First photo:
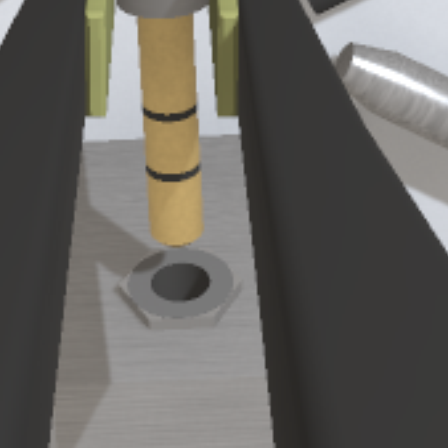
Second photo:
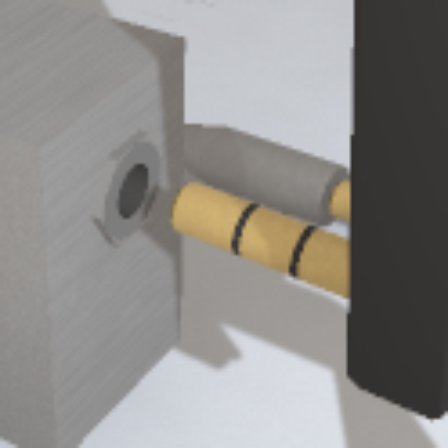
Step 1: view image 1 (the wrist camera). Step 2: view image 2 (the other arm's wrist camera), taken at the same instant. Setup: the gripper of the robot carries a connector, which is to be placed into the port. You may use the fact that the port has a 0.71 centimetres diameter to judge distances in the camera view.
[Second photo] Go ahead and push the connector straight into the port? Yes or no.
Yes. It's lined up and straight, so guide it straight in.
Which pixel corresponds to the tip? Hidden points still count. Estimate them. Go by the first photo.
(177,236)
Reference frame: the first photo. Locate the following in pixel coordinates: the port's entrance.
(180,282)
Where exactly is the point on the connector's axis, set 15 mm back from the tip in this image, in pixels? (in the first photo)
(170,120)
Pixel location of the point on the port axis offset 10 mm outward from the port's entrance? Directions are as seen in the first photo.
(176,208)
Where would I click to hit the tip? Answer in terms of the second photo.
(179,204)
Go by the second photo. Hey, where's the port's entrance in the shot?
(133,190)
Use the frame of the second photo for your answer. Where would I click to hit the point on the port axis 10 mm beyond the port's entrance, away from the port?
(203,215)
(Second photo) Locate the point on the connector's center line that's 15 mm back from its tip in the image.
(291,247)
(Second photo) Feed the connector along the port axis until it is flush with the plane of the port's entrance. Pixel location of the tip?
(133,188)
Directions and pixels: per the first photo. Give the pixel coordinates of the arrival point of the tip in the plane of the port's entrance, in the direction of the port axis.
(179,284)
